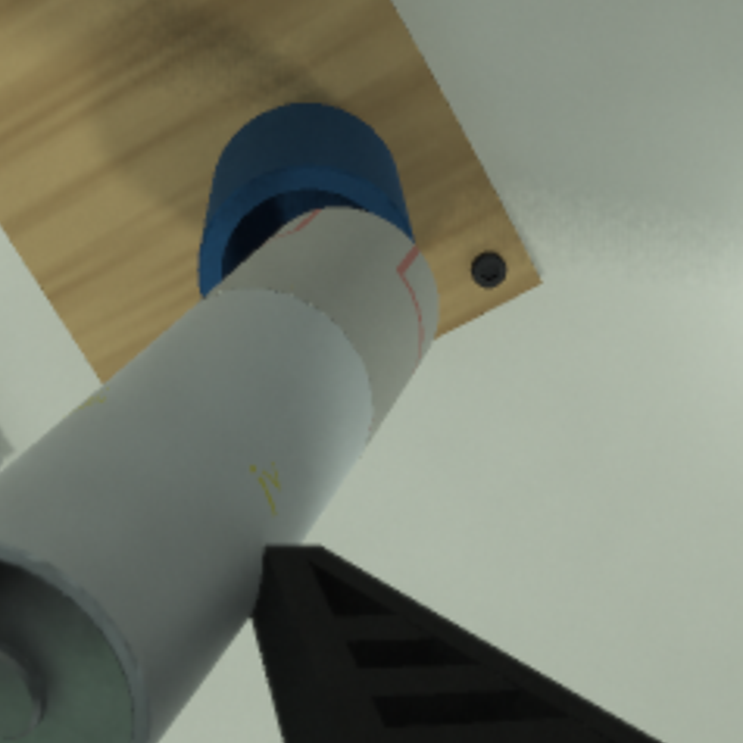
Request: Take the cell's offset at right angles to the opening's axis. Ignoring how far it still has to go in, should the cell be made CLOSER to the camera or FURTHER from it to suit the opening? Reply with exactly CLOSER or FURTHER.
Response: FURTHER
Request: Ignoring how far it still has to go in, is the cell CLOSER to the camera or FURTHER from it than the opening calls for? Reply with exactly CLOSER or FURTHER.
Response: CLOSER
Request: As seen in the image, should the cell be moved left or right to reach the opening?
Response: Left
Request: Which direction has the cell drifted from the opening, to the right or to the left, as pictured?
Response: It has drifted to the right.
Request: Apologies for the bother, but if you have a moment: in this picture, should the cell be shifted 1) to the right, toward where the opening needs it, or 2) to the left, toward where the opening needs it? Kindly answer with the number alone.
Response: 2
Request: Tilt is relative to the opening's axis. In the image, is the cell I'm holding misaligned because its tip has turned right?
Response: Yes
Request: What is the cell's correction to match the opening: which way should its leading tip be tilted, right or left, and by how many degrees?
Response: Left, 18 degrees
